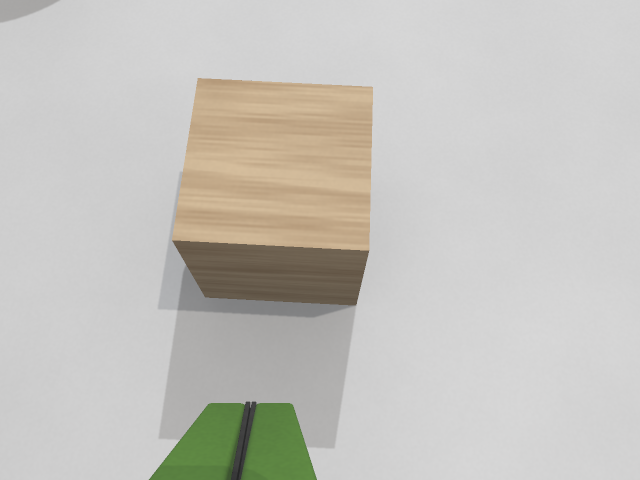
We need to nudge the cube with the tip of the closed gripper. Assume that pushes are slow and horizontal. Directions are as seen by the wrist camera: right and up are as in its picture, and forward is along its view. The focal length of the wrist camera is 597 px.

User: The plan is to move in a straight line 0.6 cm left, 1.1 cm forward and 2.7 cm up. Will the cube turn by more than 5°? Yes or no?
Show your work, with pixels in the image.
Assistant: The push goes from (251, 414) to (225, 243).
In the image, it goes mostly up.
The center of mass is at (282, 200). Projected to the push's height, it's at (281, 189).
The push's line passes left of the center of mass.
Pushing up, left of the center of mass, turns it clockwise.
Answer: Yes
